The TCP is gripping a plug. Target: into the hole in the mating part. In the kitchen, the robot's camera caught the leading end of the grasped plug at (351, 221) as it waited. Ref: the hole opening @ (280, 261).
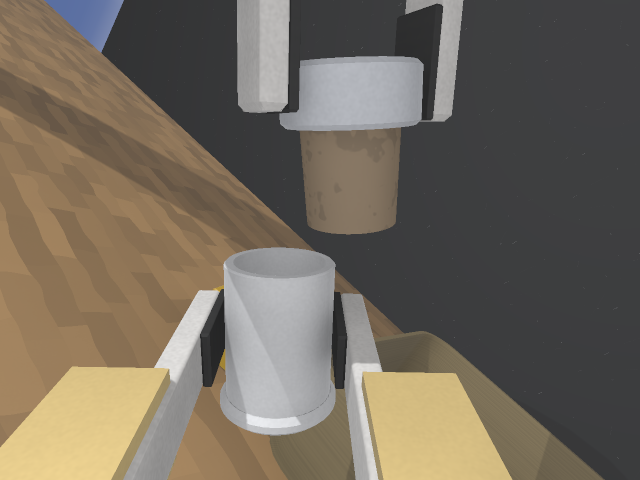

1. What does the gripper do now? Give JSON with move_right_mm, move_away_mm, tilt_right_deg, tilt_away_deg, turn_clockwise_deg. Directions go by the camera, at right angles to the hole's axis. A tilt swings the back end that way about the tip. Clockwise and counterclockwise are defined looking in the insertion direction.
{"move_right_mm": -15.7, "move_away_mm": 2.7, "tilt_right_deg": 4, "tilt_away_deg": 4, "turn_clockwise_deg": 0}
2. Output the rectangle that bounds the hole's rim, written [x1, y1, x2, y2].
[233, 249, 326, 275]
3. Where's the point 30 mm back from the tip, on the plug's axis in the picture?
(349, 75)
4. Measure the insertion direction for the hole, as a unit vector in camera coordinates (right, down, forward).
[-0.03, 0.97, 0.24]
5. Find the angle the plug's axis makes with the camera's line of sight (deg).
74°
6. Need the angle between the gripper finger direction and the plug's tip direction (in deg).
6°
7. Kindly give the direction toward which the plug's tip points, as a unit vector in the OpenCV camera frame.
[0.04, 0.95, 0.31]
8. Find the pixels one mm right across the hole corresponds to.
4.3
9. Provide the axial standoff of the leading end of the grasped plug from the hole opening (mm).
10 mm
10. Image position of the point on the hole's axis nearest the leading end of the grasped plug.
(280, 216)
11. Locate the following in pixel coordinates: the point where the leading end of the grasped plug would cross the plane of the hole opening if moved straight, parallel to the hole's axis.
(348, 266)
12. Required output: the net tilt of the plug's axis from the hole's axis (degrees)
6°
